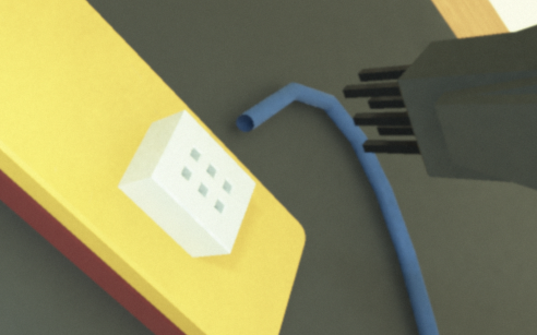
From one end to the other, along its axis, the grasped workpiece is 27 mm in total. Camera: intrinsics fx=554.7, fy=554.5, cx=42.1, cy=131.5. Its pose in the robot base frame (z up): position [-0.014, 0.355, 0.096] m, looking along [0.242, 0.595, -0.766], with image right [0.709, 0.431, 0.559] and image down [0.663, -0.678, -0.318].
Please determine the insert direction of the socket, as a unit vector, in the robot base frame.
[0.00, 0.09, -1.00]

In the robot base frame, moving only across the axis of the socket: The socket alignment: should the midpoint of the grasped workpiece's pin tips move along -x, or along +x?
+x

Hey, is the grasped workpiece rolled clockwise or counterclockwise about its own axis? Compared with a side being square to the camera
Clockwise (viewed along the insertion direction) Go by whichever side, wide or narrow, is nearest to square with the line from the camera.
Counterclockwise

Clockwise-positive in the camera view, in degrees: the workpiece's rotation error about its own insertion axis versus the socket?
14.1°

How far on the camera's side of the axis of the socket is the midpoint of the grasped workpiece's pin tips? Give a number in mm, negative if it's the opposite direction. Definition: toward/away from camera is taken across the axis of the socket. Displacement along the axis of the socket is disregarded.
-4.7

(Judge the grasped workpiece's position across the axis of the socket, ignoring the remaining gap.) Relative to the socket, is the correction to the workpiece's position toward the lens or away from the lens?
Toward the lens

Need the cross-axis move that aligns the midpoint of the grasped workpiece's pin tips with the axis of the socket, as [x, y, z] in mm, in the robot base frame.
[0.8, -6.6, -0.6]

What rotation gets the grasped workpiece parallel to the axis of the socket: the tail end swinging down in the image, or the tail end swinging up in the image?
Up

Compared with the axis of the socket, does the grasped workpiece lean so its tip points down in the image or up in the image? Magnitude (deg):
Up, 14.6 degrees
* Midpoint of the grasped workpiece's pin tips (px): [363, 111]
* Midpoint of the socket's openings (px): [208, 180]
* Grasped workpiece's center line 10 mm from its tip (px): [433, 109]
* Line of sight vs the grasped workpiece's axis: 61.1 degrees
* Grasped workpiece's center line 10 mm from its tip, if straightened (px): [431, 91]
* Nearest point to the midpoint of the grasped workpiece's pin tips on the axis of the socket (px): [358, 143]
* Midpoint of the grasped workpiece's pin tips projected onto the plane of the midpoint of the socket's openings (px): [216, 153]
